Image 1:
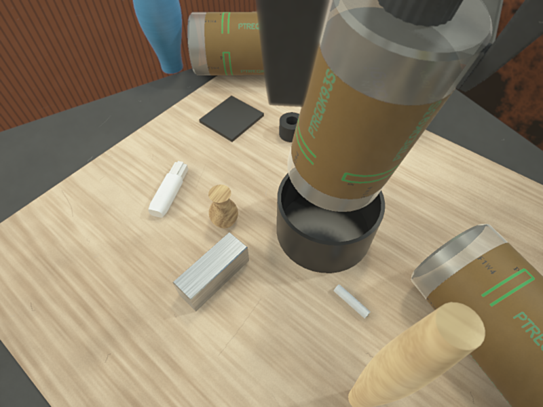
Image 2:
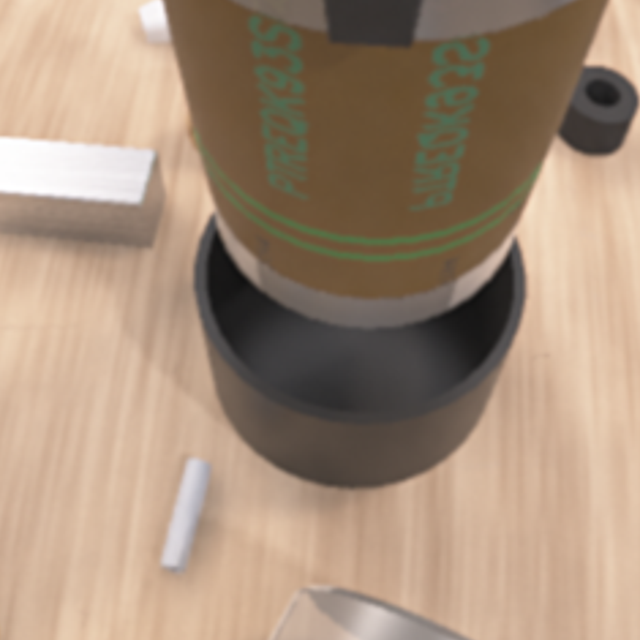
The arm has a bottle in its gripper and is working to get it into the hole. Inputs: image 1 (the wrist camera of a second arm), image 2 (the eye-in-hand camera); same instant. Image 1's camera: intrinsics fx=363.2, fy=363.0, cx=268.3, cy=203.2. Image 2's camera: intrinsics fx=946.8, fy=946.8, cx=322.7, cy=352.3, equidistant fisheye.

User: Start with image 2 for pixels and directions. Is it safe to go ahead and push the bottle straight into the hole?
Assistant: No. Tilt the bottle's rear end 9.0° farther from the camera, pivoting on its bottom. Then push it straight in.
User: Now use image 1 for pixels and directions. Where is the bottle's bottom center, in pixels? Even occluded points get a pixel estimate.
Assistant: [334, 170]
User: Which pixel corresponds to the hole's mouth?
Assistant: [330, 198]
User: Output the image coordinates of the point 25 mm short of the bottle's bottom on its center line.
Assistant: [345, 147]
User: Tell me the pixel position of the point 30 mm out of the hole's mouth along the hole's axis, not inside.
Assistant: [336, 171]
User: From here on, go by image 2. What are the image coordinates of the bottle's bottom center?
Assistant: [367, 185]
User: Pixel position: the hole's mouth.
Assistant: [361, 268]
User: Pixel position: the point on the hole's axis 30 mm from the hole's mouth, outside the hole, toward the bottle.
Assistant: [368, 190]
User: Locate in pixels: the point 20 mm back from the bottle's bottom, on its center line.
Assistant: [370, 135]
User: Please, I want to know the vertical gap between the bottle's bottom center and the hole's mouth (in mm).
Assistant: 29.2
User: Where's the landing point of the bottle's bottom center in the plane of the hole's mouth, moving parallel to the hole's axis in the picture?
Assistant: [360, 262]
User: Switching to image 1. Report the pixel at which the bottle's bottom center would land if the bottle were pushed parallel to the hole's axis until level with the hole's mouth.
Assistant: [328, 197]
